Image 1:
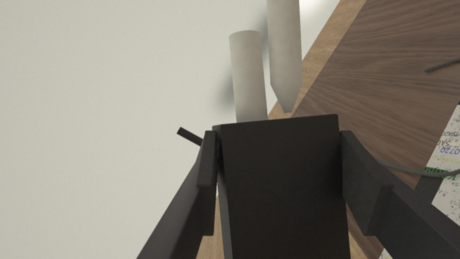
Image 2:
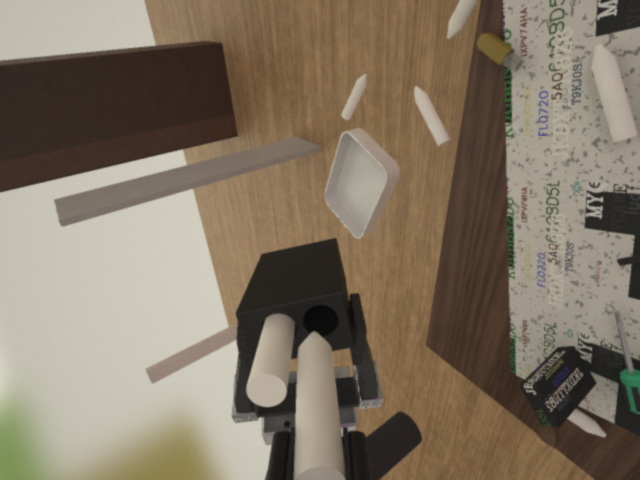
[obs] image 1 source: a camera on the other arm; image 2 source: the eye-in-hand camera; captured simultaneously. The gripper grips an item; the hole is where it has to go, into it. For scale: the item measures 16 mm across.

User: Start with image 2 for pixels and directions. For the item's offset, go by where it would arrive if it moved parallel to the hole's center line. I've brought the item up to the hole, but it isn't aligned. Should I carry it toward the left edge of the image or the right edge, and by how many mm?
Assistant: The right edge, 3 mm
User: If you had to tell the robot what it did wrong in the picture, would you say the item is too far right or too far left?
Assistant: I'd say it's too far left.
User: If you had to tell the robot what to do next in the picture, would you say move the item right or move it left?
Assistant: I'd say move it right.
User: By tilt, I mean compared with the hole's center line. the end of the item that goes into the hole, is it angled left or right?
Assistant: left
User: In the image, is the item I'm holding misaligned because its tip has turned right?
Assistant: No
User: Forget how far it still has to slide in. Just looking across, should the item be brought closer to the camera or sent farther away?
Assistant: closer
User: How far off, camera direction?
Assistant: 6 mm too far from the camera.
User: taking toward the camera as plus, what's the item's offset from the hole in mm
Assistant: -6 mm
